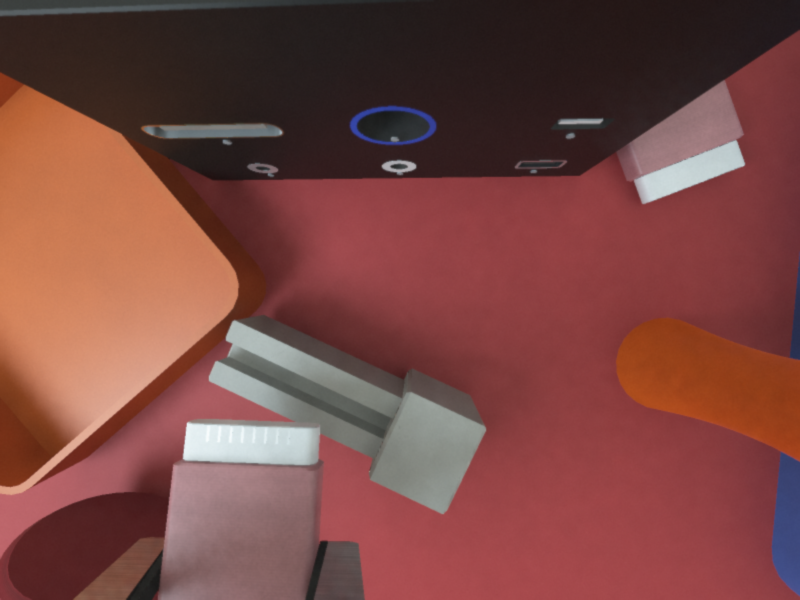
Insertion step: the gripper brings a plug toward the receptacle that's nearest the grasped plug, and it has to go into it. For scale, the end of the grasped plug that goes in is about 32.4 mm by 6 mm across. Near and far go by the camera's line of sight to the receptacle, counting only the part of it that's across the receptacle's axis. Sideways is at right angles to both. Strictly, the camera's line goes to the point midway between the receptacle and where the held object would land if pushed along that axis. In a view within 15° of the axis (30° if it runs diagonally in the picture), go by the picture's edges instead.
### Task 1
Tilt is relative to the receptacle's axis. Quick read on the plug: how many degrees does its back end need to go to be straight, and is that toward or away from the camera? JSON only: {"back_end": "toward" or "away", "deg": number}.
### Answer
{"back_end": "away", "deg": 9}
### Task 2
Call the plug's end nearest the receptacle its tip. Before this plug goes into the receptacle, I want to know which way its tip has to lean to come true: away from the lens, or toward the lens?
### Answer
Toward the lens
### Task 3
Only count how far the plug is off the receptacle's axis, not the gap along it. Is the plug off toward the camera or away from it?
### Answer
toward
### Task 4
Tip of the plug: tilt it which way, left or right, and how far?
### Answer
6° to the left
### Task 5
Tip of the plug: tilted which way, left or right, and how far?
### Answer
6° to the right
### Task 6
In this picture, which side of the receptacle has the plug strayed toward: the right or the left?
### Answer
It has strayed toward the right.
